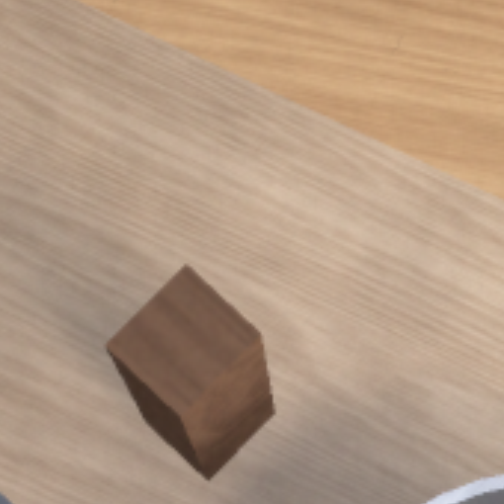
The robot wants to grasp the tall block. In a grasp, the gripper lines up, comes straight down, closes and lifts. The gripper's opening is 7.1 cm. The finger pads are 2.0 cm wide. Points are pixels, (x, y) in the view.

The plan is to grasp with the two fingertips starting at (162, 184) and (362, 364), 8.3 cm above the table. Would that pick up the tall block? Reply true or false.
false
